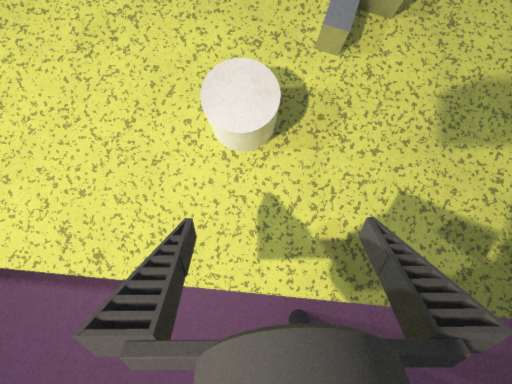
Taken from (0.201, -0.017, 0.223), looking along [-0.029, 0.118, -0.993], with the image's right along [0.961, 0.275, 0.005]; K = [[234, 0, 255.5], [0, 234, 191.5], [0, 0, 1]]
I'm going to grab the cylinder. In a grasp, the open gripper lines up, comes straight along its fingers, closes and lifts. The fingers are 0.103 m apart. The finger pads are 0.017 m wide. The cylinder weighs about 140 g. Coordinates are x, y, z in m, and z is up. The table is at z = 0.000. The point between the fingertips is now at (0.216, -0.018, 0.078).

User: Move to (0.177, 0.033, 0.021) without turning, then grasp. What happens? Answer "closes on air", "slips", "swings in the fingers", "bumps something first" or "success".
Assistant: closes on air
